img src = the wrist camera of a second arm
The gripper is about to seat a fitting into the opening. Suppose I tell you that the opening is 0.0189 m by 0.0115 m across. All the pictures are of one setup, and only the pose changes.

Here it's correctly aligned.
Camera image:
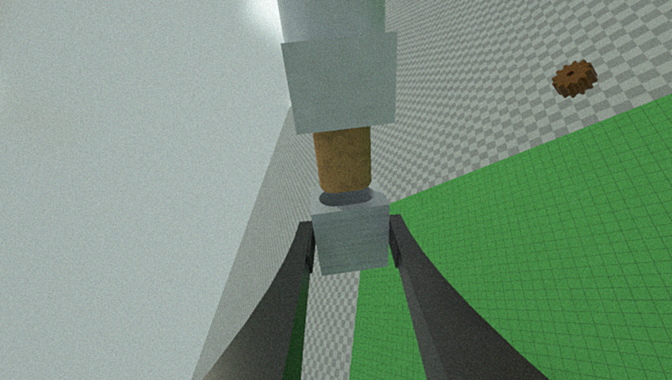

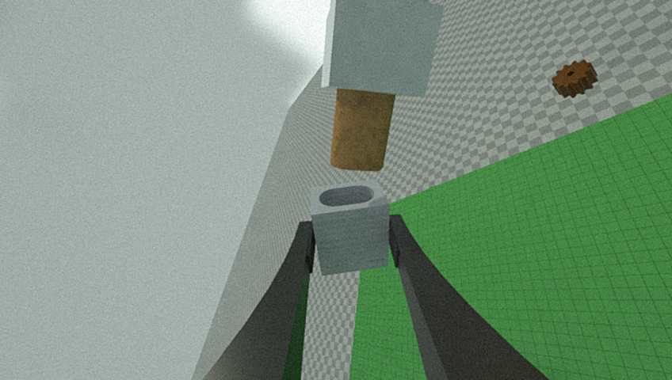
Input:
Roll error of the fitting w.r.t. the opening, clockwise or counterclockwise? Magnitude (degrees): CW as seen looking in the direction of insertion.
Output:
Counterclockwise, 2°
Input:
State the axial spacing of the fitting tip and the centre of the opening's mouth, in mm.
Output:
10.3 mm

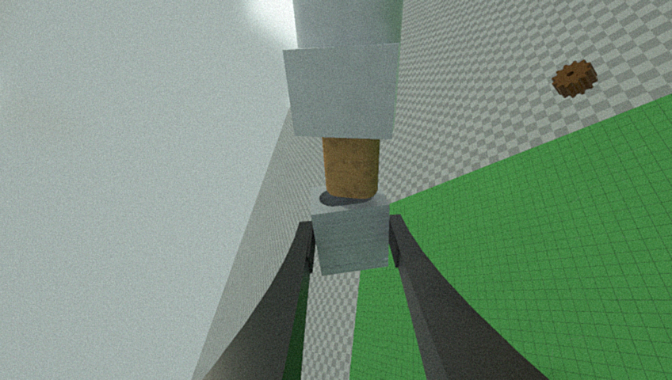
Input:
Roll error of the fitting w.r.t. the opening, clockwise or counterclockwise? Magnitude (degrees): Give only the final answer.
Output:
Clockwise, 20°
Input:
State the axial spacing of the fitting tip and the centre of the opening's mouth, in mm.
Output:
2.6 mm

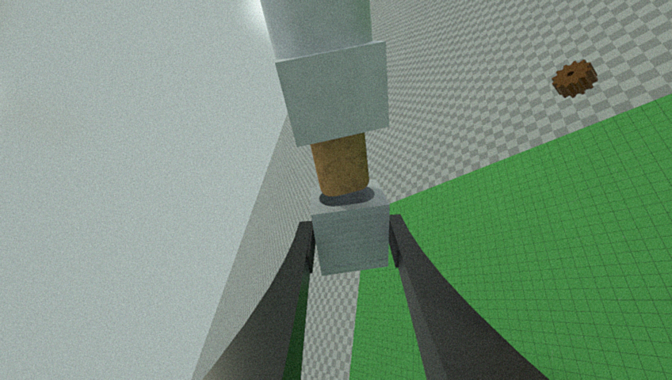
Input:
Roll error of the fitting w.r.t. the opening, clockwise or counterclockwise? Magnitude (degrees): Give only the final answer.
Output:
Counterclockwise, 5°
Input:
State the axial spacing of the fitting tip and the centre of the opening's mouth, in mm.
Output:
2.3 mm

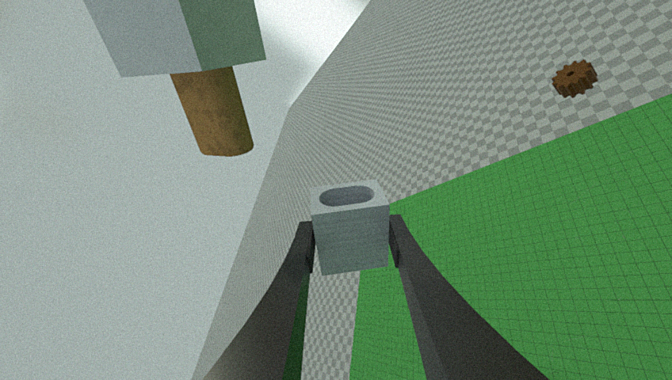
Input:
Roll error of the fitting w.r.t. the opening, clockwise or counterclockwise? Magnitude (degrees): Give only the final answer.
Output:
Clockwise, 25°
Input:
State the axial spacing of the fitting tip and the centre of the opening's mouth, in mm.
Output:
20.0 mm

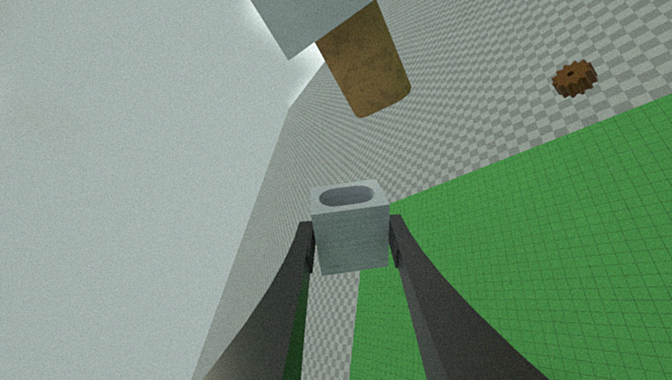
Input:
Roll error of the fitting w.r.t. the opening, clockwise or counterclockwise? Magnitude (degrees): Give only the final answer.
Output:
Clockwise, 21°
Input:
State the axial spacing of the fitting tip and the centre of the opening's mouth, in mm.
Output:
28.7 mm

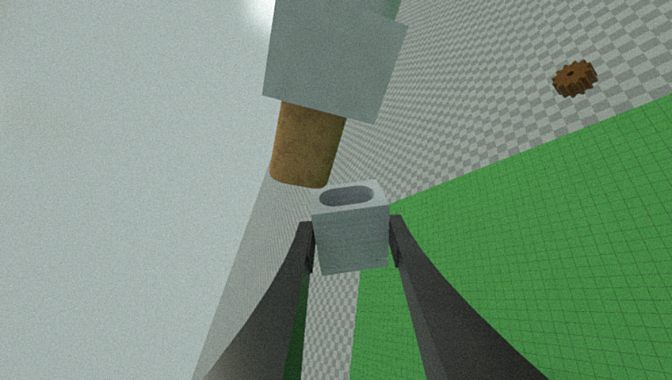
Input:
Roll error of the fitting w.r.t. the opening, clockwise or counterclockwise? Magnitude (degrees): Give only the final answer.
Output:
Counterclockwise, 2°
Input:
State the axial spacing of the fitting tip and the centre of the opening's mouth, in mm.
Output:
11.8 mm

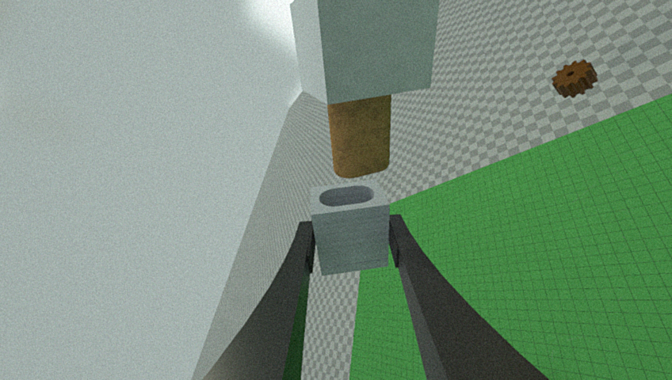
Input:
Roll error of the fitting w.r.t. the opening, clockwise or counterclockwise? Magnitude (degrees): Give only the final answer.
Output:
Counterclockwise, 13°
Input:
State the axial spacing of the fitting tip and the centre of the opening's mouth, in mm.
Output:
11.9 mm
